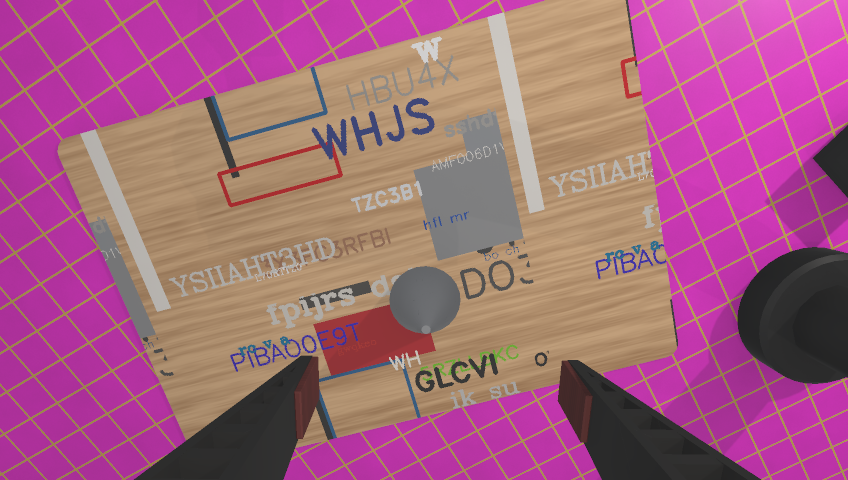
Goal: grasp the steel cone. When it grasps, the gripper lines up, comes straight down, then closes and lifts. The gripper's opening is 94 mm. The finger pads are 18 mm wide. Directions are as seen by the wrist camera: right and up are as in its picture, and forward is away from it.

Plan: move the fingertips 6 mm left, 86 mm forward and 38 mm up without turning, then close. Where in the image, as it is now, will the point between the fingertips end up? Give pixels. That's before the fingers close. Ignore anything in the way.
[424, 268]

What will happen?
The fingers miss it, and close on air.

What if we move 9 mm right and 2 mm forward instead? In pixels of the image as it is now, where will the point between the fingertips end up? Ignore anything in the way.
[463, 376]

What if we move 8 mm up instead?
[439, 357]

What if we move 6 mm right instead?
[455, 378]

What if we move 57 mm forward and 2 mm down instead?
[435, 346]

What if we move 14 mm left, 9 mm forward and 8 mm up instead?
[405, 353]

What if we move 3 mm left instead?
[432, 378]

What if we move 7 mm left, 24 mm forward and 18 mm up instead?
[422, 321]

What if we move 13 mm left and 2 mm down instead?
[407, 382]
